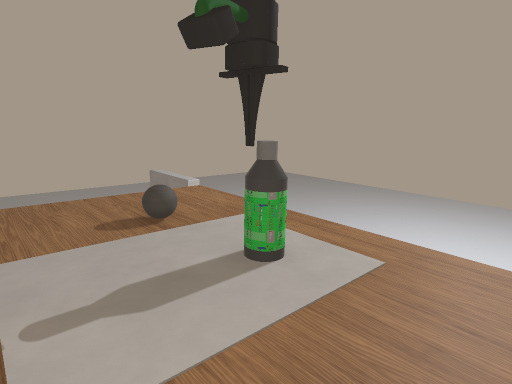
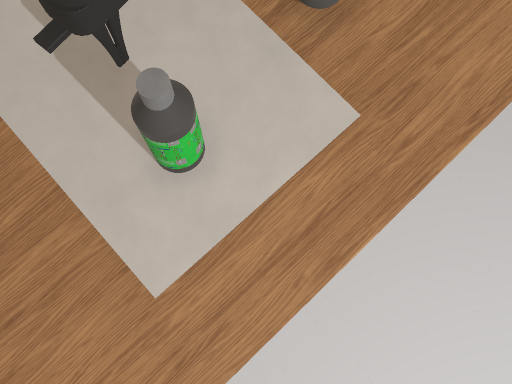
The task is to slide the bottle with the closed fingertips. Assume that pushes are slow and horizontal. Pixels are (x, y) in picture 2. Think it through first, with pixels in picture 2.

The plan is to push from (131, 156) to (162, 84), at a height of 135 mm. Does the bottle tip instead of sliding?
Center of mass: (170, 126)
The push is 135 mm up, and the edge of the base is 29 mm past the center of mass.
Tipping takes table friction over about 0.2, and most tables have more.
Answer: Yes
